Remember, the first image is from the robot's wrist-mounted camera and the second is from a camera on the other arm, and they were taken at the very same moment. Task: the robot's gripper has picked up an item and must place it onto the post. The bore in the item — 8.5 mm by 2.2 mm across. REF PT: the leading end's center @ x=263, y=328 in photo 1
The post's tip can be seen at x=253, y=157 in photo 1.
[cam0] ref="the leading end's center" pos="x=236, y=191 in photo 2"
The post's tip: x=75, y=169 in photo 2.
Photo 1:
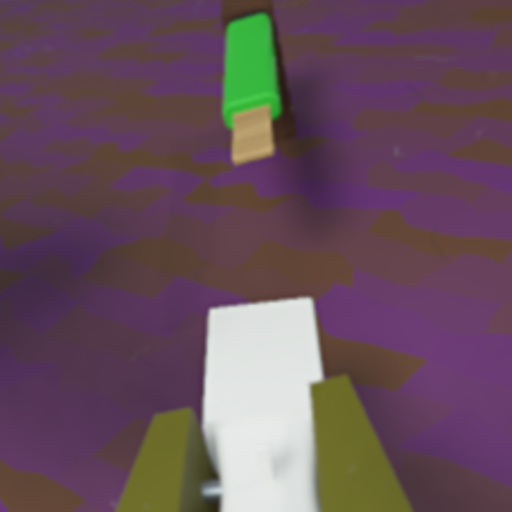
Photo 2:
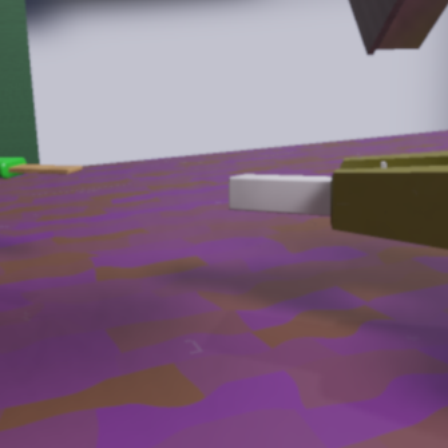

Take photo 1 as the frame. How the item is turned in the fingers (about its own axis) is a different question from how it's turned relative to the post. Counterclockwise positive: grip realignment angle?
+7.3°
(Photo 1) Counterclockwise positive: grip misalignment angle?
-7.3°
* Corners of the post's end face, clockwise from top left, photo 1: x=233, y=159, x=272, y=148, x=273, y=155, x=235, y=165
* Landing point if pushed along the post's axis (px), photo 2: x=76, y=184
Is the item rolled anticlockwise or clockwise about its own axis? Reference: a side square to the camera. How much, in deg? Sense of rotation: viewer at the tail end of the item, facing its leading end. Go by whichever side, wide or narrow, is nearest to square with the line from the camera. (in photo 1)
4.2° anticlockwise
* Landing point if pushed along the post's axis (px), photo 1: x=257, y=181
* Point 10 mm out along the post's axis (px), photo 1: x=254, y=178
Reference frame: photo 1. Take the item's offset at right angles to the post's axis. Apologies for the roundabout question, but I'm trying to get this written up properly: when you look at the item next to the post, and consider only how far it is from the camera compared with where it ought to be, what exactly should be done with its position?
Move it closer to the camera
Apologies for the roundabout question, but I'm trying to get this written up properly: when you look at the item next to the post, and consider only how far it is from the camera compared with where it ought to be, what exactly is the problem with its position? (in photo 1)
It's too far from the camera
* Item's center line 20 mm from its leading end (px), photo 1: x=267, y=416
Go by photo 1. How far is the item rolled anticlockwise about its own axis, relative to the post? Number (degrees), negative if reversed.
-7.3
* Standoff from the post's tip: 51.6 mm
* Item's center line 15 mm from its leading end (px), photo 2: x=295, y=194
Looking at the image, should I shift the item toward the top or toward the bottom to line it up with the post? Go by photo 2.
Shift it toward the top of the image.
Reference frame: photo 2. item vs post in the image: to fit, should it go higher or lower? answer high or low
high
